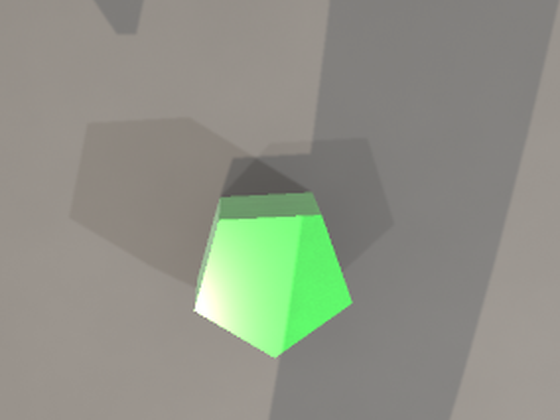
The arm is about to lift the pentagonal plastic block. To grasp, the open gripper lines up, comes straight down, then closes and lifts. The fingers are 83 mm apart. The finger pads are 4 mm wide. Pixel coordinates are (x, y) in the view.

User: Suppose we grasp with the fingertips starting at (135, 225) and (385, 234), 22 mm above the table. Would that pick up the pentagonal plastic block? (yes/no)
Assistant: yes
